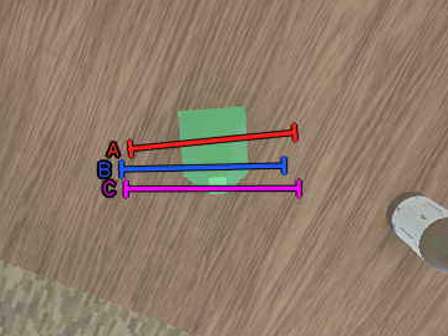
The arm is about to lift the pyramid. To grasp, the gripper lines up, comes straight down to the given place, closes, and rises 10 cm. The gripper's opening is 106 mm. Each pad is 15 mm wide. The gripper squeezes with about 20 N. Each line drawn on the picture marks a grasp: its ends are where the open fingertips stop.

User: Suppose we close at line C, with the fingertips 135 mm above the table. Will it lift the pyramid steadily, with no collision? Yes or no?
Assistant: Yes
